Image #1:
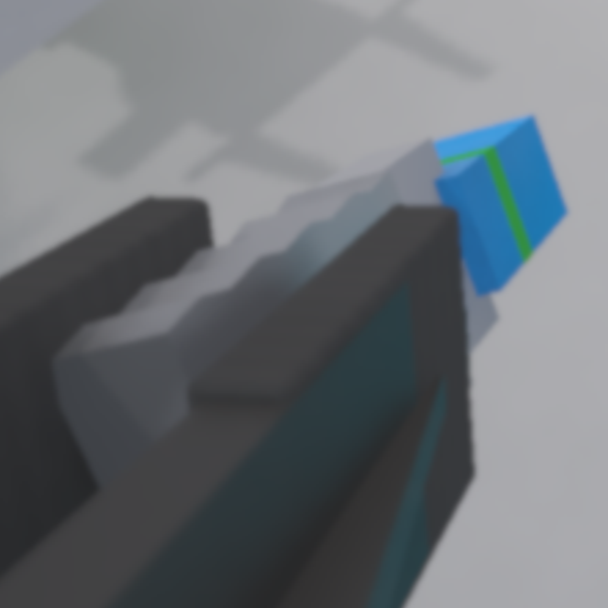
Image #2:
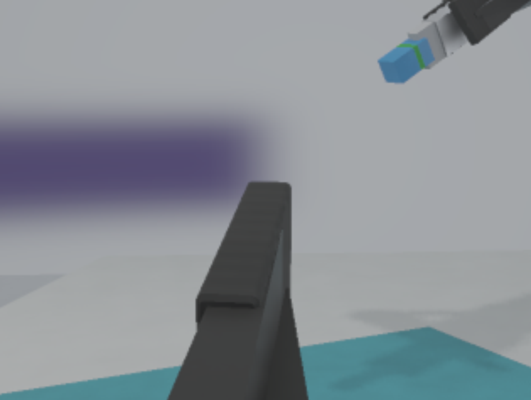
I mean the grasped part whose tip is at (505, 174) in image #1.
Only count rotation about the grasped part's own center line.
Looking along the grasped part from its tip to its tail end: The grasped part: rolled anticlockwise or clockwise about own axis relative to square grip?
clockwise
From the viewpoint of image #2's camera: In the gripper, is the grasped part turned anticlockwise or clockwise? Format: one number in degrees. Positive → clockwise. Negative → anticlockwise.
+17
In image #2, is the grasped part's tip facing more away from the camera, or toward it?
toward
